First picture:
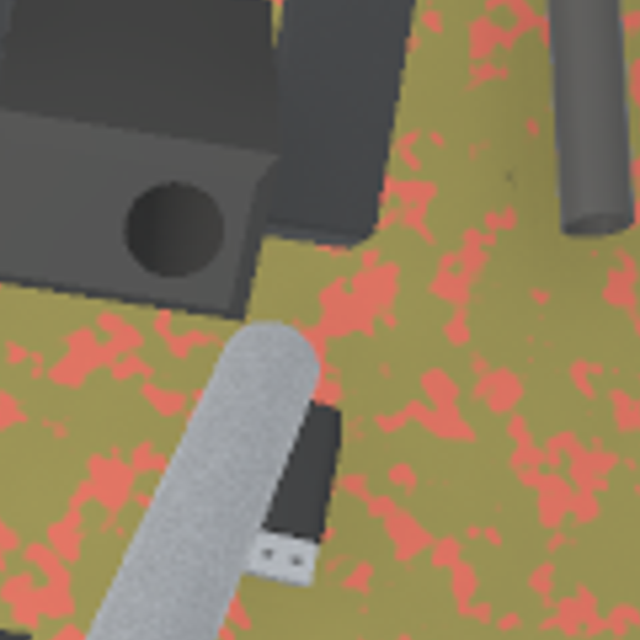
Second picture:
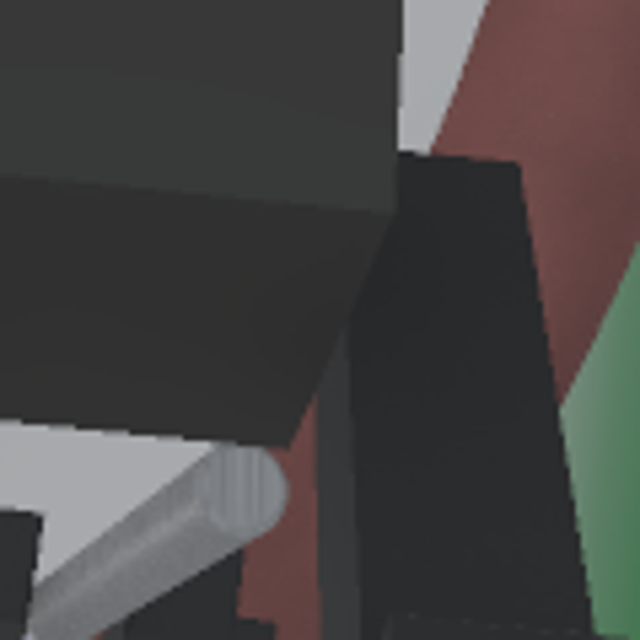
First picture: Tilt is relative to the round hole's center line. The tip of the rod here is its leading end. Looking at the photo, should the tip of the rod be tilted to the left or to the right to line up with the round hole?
To the left.
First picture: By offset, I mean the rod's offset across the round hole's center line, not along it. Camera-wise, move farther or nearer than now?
Farther
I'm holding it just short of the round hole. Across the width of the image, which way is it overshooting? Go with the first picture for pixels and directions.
To the right.
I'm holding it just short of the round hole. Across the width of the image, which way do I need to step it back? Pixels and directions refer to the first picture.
To the left.
